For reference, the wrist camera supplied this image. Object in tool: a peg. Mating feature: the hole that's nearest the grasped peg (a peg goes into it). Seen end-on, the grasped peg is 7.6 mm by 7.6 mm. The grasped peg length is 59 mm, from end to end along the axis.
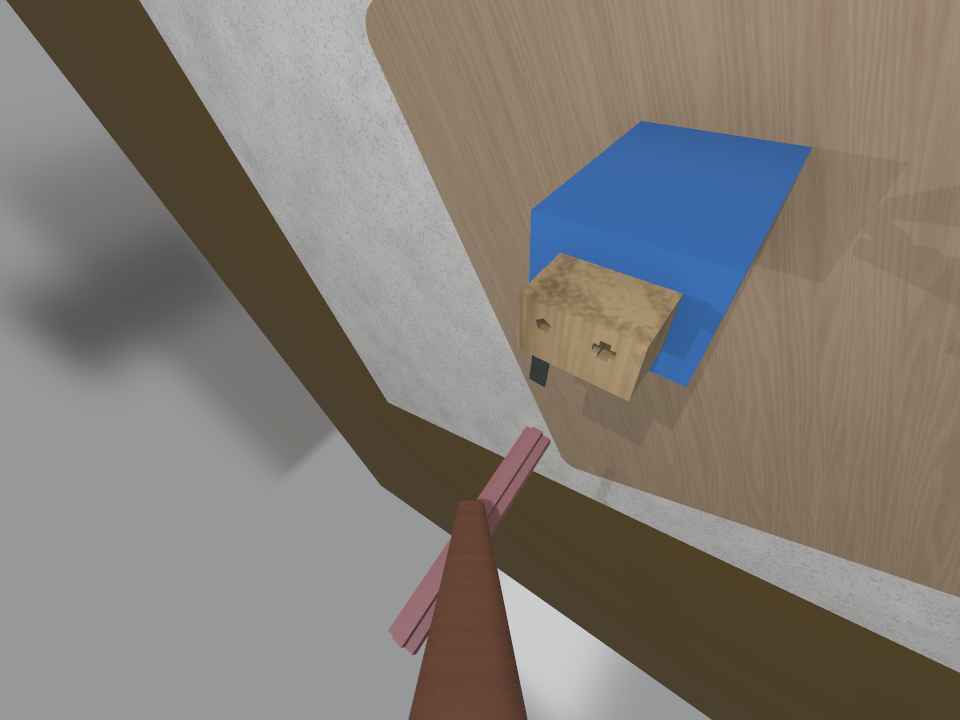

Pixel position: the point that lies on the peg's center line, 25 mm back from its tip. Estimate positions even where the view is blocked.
(487, 511)
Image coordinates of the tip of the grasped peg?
(538, 434)
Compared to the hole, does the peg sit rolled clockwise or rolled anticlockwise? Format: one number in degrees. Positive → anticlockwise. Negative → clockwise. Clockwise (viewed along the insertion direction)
0
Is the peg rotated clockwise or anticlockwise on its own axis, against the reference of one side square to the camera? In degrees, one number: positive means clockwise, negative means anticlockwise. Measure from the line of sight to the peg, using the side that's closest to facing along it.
-15
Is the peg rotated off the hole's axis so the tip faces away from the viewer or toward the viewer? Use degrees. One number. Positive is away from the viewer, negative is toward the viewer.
-9
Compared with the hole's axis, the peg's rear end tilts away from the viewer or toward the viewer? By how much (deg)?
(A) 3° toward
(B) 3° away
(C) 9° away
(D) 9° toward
C
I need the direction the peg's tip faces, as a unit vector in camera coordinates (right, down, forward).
[0.58, -0.73, 0.37]
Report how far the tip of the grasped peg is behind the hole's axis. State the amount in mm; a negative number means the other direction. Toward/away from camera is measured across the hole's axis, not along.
-4
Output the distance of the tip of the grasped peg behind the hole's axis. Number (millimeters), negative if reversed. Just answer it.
-4
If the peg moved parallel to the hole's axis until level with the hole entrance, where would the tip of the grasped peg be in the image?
(606, 342)
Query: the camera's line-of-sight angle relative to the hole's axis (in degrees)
48
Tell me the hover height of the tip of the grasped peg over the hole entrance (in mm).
43
